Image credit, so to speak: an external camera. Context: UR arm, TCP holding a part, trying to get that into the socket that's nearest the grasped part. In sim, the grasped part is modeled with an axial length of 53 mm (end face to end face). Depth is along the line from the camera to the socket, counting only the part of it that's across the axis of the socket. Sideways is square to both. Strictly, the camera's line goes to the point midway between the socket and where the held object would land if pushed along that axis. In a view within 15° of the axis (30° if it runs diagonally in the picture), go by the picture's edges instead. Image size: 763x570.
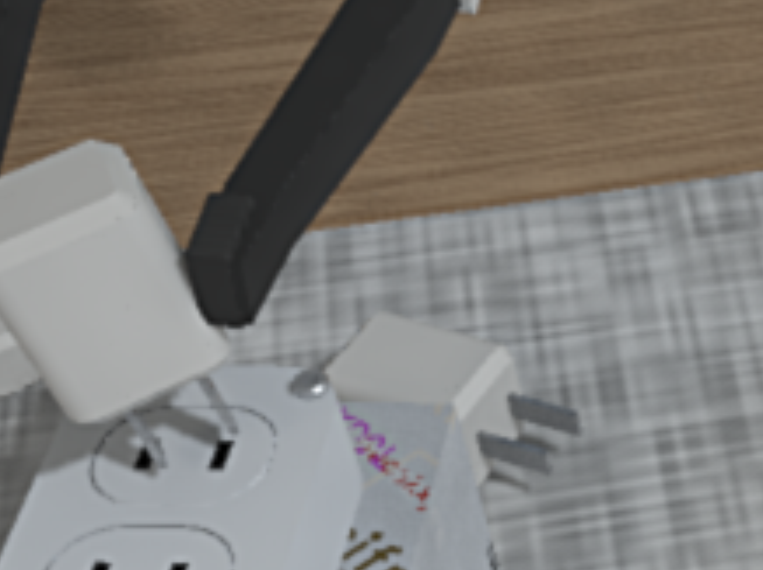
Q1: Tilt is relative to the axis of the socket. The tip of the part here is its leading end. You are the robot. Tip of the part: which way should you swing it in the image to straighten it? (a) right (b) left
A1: b
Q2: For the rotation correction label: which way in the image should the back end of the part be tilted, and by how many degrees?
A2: Right, 9°
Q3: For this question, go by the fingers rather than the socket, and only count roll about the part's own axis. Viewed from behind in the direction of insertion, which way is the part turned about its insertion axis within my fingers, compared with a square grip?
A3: Anticlockwise
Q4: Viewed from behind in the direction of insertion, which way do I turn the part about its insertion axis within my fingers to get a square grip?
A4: Clockwise
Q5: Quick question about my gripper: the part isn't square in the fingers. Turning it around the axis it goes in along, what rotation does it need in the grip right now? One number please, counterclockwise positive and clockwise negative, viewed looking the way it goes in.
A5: -29°
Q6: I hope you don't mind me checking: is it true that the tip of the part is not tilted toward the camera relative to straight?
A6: No
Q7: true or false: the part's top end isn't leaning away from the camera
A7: false
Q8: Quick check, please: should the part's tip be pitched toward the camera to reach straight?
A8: No
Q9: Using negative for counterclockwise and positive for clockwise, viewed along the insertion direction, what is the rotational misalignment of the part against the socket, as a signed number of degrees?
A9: -29°
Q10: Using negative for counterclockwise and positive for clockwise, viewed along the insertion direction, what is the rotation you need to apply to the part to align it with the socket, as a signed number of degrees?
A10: +29°
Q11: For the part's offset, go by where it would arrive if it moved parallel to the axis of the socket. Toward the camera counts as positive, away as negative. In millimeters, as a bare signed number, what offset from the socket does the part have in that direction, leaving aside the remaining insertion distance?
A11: 3
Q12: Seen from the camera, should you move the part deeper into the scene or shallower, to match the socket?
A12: Deeper
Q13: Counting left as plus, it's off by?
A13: -3 mm
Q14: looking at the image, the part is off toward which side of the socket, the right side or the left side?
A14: the right side
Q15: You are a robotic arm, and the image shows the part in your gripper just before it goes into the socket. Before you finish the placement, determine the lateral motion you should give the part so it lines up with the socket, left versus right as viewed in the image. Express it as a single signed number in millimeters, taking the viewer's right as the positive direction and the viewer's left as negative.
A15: -3 mm
